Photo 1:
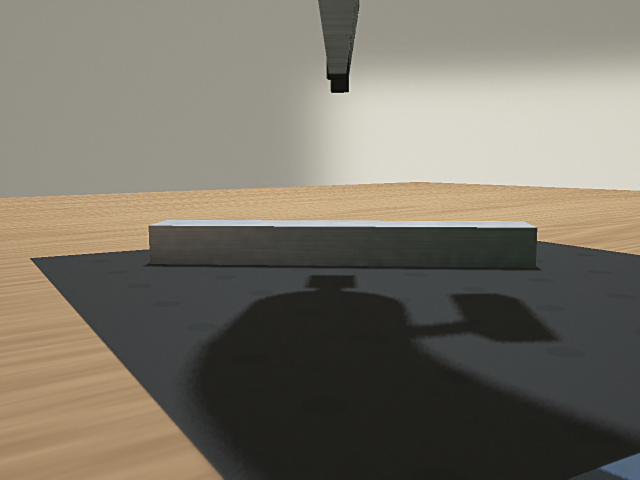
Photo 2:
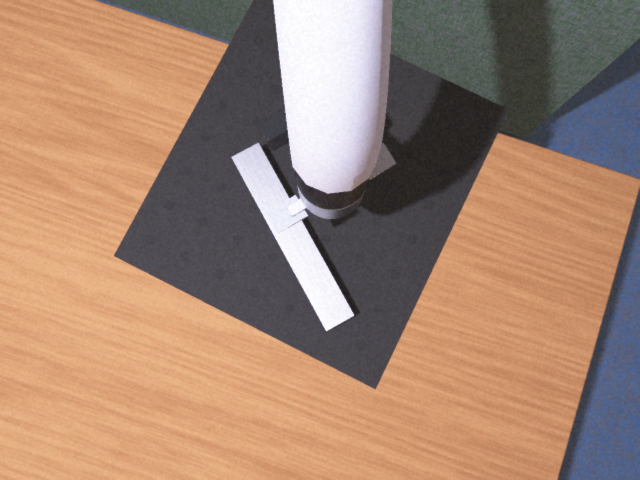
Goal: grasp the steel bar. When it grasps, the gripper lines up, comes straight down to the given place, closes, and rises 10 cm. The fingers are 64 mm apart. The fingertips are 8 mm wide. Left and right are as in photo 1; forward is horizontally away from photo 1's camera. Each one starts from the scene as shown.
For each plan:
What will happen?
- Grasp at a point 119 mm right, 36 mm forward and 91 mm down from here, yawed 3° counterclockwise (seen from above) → It swings in the fingers, since they grip too far from its center of mass.
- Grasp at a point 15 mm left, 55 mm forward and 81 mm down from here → The fingers miss it, and close on air.
